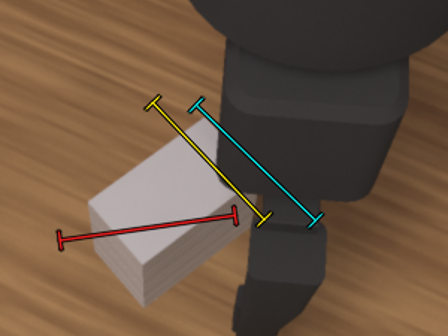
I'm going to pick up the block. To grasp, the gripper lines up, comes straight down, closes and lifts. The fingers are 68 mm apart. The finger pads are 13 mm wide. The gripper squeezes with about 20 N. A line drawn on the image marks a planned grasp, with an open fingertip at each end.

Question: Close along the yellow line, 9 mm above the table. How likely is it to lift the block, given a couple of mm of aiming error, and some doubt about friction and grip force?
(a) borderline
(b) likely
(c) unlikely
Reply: c
